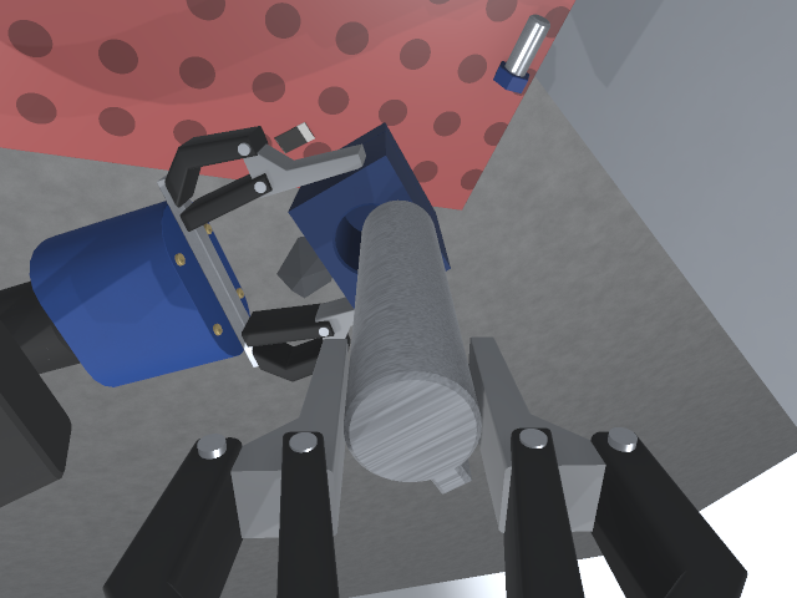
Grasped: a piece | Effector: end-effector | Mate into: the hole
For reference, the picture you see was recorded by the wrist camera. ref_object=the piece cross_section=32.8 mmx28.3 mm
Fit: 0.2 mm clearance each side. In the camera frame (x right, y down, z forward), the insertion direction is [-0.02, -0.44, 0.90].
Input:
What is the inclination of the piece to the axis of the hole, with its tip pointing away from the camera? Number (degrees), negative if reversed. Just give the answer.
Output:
0
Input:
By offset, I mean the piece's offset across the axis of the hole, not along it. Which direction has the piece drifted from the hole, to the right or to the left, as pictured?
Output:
It has drifted to the right.
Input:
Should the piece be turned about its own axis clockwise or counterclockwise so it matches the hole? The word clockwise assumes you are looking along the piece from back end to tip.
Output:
clockwise
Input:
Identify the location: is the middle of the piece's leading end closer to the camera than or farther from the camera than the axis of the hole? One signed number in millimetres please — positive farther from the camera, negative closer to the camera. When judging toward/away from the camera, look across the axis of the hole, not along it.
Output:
-3.8
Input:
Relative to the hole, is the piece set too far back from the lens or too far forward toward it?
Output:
Too far forward toward the lens, 3.8 mm.
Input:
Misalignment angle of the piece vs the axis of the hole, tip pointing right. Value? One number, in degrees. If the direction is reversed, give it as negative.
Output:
0
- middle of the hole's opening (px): [371, 241]
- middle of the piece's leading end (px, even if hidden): [398, 235]
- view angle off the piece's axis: 20°
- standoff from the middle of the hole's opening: 3.9 mm
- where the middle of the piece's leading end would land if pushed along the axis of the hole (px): [398, 231]
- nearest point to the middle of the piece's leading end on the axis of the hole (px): [371, 244]
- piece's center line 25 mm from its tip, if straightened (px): [400, 259]
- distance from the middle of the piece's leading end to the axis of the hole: 11.2 mm
